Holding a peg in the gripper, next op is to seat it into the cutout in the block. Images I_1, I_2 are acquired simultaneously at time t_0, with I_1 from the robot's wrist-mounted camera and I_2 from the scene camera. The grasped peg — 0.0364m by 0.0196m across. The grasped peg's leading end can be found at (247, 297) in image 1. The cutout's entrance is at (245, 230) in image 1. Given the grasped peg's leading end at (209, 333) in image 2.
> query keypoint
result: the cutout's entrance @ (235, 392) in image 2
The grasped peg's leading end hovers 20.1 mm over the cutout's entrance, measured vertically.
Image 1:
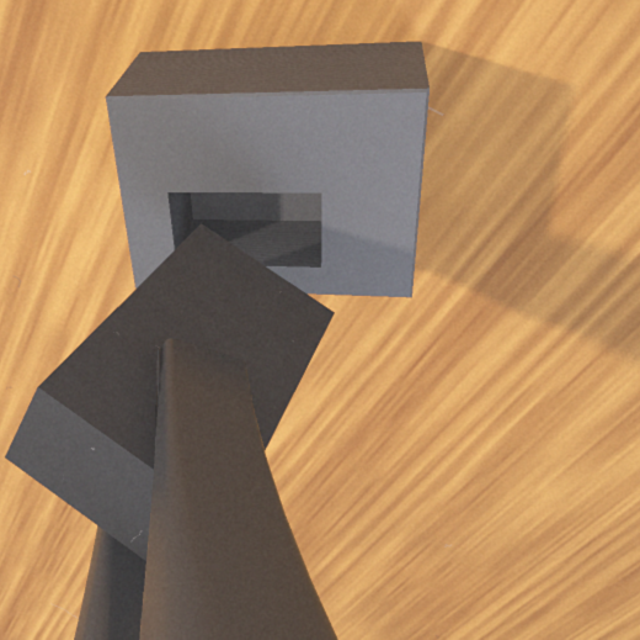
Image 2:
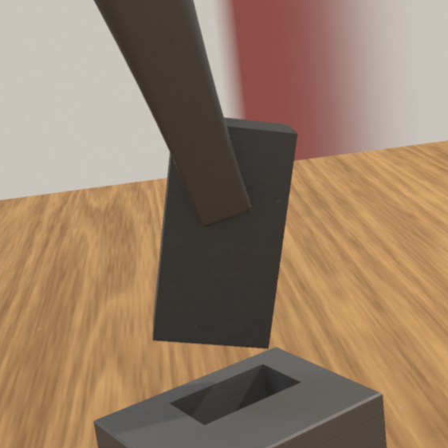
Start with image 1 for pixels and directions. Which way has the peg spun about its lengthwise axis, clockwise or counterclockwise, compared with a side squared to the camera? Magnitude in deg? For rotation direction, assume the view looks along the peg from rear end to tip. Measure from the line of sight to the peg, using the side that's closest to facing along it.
Counterclockwise, 2°
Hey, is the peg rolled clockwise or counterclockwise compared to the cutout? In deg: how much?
Clockwise, 30°
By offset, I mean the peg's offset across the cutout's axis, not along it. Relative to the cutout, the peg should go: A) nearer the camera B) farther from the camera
A
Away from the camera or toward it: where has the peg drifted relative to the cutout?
Away from it
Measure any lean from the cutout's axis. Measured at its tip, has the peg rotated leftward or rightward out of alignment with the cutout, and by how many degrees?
Rightward, 13°
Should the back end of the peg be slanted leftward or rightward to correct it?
It should be slanted rightward.
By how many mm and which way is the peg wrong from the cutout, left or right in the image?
5 mm right
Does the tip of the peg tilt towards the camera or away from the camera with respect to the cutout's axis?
Away
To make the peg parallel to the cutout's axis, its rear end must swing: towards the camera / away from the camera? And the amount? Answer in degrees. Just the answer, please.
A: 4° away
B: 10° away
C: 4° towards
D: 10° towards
A
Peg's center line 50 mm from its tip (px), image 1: (158, 421)
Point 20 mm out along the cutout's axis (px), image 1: (233, 273)
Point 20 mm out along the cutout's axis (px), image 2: (228, 335)
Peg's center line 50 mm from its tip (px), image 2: (227, 182)
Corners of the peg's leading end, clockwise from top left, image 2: (153, 317), (261, 326), (268, 349), (152, 340)
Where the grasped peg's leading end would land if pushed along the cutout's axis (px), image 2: (216, 389)
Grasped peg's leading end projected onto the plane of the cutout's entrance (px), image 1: (258, 252)
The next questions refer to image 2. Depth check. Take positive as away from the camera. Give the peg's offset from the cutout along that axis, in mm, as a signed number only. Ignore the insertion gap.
+4
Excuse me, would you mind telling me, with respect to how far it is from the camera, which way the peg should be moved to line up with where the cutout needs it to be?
Nearer the camera
